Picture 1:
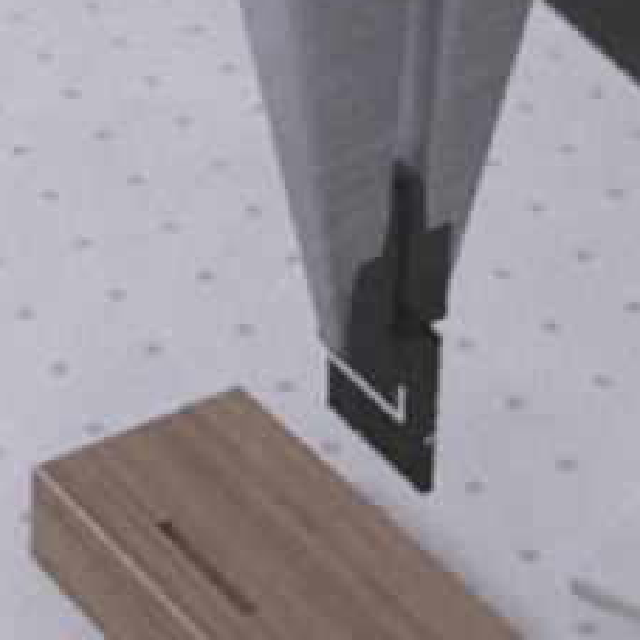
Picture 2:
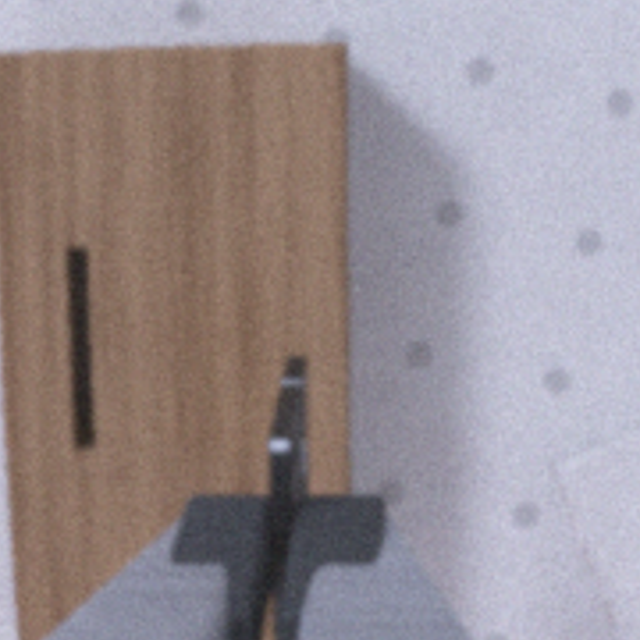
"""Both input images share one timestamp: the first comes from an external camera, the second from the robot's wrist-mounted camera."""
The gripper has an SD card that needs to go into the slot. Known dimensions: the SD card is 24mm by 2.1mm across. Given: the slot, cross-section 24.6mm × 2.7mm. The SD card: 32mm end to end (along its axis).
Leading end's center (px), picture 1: (378, 447)
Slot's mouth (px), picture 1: (206, 566)
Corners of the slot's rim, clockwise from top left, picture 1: (155, 525), (168, 519), (259, 609), (245, 615)
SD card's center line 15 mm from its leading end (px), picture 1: (381, 376)
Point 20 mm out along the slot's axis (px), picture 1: (212, 463)
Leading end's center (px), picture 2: (299, 460)
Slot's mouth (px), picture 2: (80, 349)
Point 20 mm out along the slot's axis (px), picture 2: (70, 381)
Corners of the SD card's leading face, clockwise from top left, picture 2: (287, 354), (307, 354), (310, 562), (291, 562)
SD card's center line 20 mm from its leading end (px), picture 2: (289, 520)
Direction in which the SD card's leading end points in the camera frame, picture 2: [0.00, -0.36, 0.93]
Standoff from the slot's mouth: 19.3 mm
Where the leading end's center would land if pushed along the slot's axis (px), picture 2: (288, 423)
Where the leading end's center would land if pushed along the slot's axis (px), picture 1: (368, 545)
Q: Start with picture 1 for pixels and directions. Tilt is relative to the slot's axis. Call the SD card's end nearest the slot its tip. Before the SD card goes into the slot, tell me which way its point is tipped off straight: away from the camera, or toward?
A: Away
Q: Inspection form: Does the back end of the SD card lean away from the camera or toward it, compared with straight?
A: The back end leans 7° toward the camera.
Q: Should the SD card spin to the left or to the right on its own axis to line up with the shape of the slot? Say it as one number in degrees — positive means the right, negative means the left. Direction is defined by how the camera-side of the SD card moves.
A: 0
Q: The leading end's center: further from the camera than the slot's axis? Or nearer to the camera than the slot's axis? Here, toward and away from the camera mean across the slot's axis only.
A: Further
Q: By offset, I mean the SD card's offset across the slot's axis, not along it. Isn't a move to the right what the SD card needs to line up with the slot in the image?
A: No
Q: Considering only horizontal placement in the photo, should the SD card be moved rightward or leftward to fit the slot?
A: It should be moved leftward.
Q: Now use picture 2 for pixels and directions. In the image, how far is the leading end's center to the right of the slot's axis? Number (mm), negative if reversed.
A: 24.7
